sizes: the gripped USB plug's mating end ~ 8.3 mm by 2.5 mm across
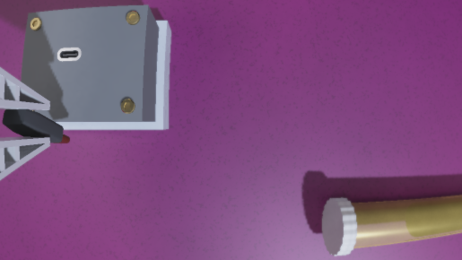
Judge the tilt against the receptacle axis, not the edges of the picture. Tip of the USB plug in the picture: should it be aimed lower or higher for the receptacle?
higher
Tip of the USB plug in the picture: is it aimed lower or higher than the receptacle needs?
lower
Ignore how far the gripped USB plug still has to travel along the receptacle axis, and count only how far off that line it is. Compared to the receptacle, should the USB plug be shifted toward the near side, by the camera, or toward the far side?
Toward the far side, 9.6 mm.
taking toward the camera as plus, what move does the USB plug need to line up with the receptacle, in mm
-9.6 mm
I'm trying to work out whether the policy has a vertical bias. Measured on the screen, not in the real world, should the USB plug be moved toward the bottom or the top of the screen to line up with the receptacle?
Top
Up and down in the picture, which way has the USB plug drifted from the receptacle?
Down
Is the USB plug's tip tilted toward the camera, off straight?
Yes.
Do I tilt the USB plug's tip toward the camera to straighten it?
No.
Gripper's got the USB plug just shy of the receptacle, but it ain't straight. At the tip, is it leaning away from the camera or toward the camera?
Toward
